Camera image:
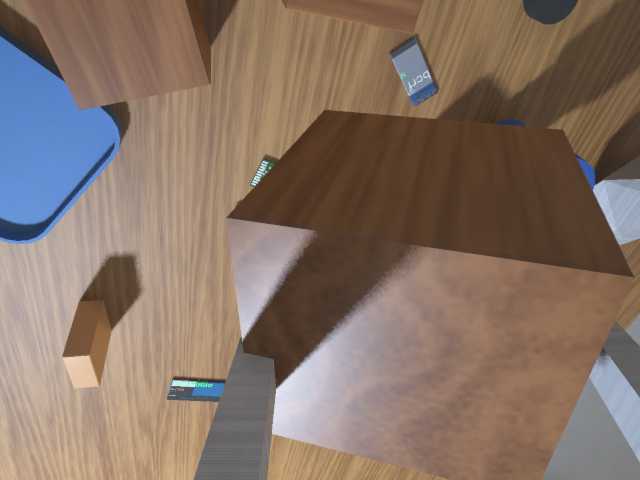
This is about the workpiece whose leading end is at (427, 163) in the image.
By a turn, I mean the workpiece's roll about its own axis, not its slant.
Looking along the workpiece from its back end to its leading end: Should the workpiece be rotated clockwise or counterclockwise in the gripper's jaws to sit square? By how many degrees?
clockwise, 16°
